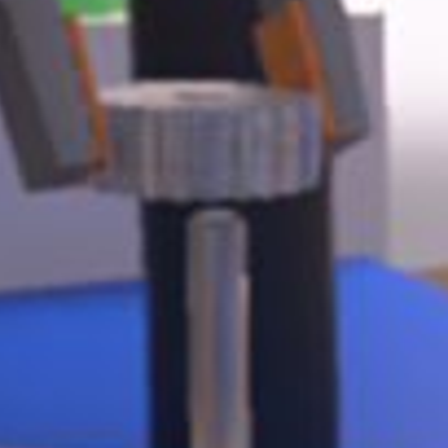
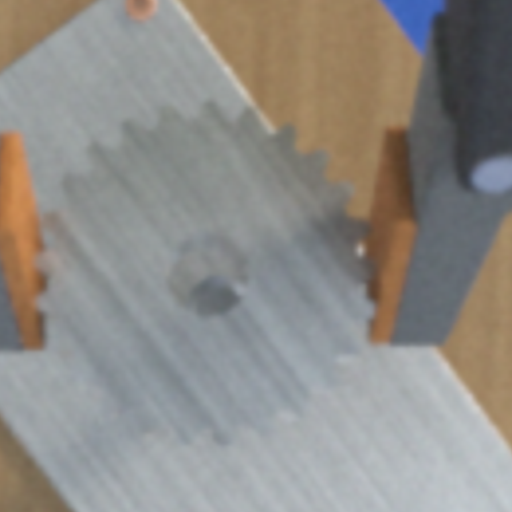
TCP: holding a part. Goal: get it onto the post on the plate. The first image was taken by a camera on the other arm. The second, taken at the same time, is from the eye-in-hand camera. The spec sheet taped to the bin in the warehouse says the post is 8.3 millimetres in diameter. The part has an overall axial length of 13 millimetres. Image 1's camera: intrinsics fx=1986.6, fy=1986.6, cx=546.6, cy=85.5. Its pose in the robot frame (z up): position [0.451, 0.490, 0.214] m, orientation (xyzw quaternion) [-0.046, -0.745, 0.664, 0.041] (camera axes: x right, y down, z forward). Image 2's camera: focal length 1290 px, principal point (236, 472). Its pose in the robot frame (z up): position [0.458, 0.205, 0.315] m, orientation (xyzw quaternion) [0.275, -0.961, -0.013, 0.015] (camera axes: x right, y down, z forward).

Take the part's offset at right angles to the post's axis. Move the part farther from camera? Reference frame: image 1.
No

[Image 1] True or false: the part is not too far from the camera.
False

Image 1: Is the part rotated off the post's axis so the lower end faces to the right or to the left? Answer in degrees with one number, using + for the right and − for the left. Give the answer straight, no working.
-2

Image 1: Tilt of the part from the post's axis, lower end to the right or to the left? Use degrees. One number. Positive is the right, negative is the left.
-2
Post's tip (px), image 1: (215, 214)
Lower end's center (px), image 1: (198, 181)
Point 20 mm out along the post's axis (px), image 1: (213, 81)
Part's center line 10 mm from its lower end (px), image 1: (198, 114)
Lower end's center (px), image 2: (203, 288)
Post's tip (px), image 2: (219, 308)
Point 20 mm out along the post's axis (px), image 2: (221, 290)
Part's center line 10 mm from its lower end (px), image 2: (206, 278)
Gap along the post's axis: 5.0 mm
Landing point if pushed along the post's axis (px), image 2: (204, 292)
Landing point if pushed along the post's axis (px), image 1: (198, 213)
